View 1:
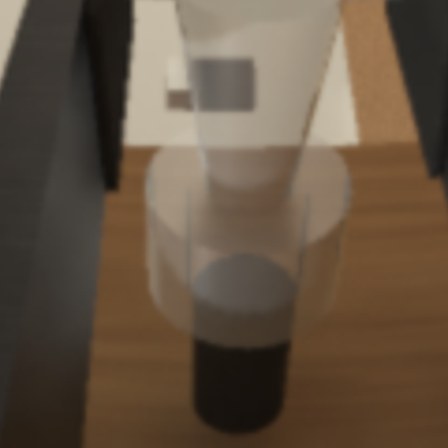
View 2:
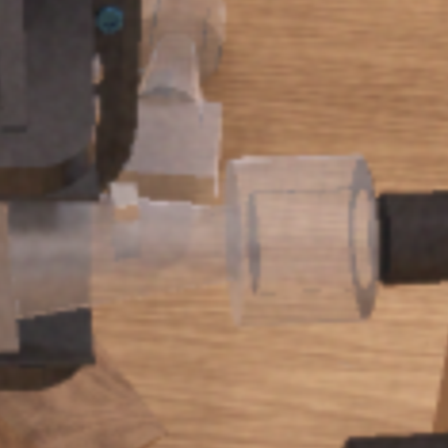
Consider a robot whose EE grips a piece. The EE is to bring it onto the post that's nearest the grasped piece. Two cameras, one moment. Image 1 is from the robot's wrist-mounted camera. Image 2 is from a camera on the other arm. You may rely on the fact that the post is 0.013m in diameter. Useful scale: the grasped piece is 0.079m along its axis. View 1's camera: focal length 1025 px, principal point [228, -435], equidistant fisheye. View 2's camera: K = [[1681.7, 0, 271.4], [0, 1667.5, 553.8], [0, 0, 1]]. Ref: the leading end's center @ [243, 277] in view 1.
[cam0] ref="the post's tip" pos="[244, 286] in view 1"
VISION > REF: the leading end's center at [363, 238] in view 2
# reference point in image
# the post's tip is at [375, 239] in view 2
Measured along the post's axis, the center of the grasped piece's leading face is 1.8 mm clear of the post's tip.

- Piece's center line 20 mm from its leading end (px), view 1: [249, 171]
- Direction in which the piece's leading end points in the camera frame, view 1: [-0.03, 0.98, 0.19]
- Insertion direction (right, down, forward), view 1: [-0.02, 0.98, 0.19]
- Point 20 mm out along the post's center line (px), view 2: [233, 245]
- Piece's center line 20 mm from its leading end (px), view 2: [220, 244]
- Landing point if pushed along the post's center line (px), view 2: [375, 238]
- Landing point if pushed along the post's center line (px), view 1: [242, 286]
